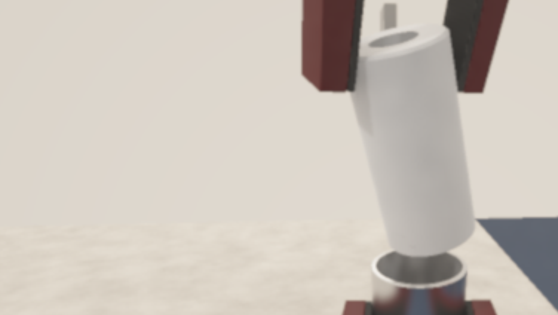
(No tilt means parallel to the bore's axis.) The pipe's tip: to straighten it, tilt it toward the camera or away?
Toward, by 9°.

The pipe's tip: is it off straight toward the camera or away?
Away, by 9°.

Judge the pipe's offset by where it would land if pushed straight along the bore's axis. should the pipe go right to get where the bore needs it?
no

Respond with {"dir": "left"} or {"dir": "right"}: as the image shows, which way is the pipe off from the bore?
{"dir": "right"}

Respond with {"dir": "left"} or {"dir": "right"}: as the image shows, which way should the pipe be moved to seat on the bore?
{"dir": "left"}

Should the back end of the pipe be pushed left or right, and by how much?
Right, 11°
